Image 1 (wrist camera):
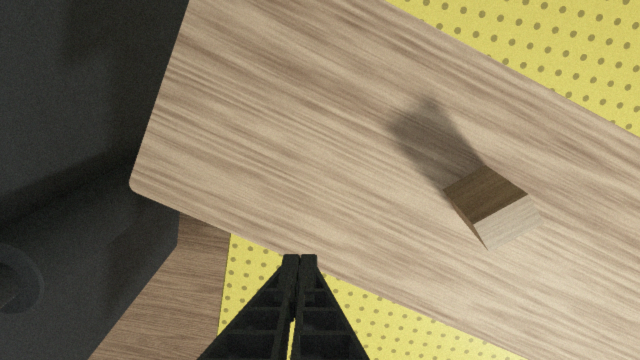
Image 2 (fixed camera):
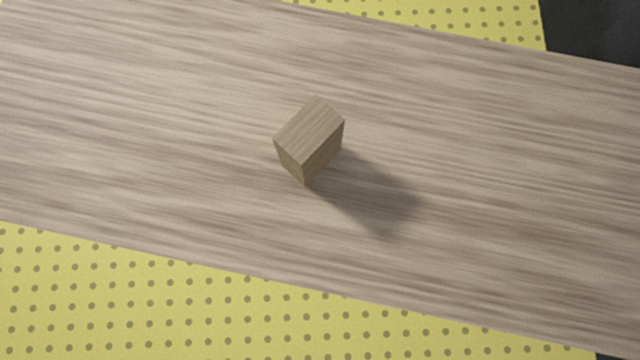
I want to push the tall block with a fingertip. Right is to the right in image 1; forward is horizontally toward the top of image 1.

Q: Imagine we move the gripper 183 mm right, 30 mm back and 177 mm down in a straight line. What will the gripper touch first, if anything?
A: The tall block
